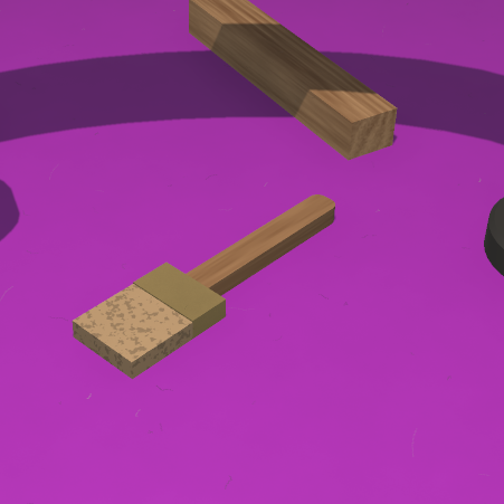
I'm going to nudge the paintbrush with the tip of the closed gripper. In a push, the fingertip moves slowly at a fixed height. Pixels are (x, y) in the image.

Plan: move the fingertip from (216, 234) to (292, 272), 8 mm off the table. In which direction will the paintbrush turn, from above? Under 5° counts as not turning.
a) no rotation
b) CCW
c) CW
c
